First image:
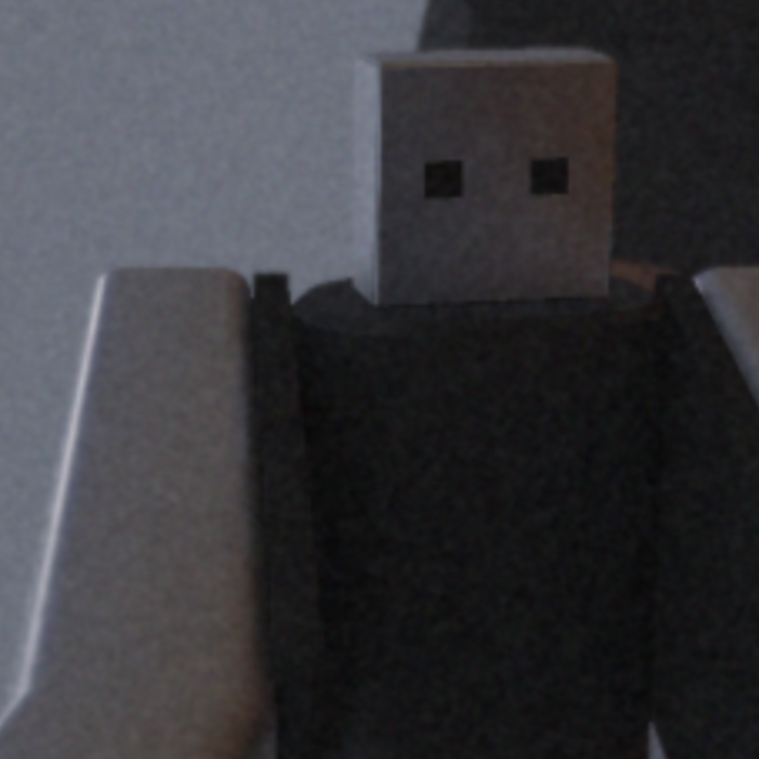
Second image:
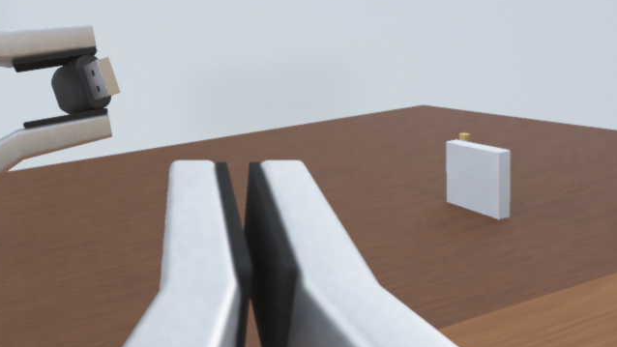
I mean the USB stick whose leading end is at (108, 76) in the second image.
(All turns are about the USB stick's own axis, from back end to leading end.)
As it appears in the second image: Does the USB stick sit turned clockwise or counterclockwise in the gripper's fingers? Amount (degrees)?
Counterclockwise, 9 deg

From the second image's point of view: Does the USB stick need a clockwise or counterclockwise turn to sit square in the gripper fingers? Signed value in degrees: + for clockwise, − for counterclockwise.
9

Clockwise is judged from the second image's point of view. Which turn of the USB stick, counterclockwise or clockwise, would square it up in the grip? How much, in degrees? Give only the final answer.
Clockwise, 9 deg

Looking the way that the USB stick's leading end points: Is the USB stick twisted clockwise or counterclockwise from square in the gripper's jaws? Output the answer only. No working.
Clockwise
